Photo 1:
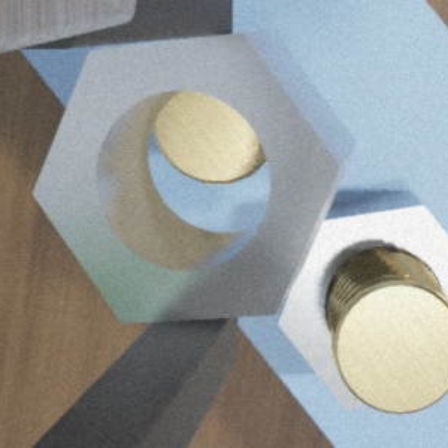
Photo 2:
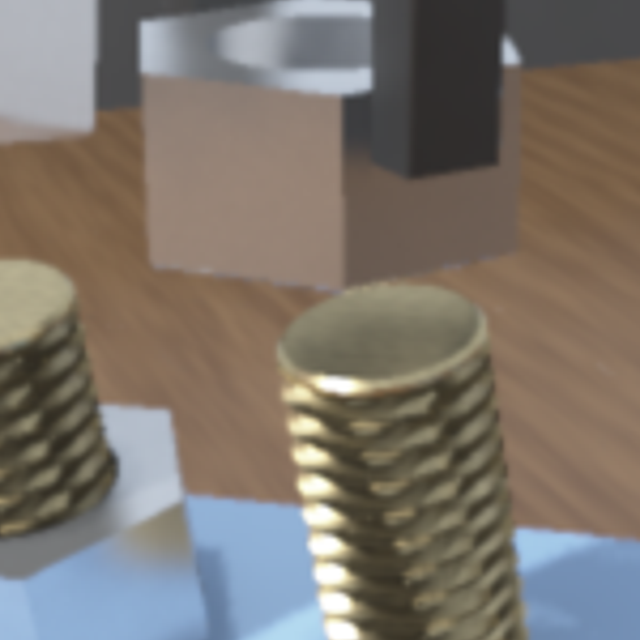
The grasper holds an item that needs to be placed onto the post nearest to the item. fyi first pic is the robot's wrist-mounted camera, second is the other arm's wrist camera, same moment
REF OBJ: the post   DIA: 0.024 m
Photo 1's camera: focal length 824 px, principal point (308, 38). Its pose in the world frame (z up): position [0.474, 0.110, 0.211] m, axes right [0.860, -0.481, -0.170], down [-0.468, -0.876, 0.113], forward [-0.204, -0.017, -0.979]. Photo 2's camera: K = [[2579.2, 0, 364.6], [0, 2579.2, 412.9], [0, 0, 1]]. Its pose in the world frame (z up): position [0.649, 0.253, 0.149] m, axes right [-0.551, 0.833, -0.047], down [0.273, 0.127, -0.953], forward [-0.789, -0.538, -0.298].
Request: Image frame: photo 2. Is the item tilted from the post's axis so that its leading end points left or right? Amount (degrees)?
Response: Left, 8 deg

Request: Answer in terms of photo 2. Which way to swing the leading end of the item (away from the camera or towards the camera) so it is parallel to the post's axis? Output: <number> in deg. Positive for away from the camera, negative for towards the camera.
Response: 8

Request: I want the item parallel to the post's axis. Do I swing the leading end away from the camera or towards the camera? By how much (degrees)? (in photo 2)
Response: Away, 8 deg

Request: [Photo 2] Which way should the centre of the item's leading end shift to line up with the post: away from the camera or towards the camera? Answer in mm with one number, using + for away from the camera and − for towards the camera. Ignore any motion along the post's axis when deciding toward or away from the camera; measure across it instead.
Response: -4.0

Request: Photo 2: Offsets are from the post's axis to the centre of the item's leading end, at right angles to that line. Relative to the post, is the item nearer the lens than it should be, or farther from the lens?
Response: Farther
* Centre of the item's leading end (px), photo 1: (221, 155)
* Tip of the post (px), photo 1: (217, 118)
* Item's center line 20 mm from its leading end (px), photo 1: (182, 180)
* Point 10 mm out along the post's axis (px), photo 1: (211, 122)
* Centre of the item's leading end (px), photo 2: (327, 227)
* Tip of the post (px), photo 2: (380, 331)
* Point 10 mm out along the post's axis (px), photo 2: (368, 249)
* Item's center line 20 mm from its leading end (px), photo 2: (324, 45)
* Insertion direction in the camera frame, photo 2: [0.14, 0.86, 0.49]
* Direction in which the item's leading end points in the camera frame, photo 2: [0.01, 0.93, 0.37]
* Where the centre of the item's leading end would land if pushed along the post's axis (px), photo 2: (342, 320)
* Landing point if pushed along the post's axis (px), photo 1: (227, 148)

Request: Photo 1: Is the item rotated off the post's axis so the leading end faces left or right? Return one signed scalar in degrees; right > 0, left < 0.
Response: 10
